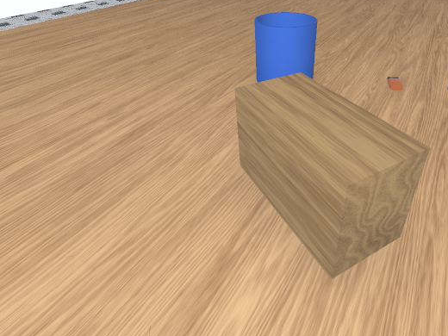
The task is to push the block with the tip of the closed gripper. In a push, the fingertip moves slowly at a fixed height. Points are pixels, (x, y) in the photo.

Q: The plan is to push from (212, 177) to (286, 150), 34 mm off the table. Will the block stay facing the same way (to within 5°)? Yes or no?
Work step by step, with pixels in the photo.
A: In the photo, it goes mostly right.
The center of mass is at (313, 158).
The push's line passes above the center of mass.
Pushing right, above the center of mass, turns it clockwise.
Answer: No
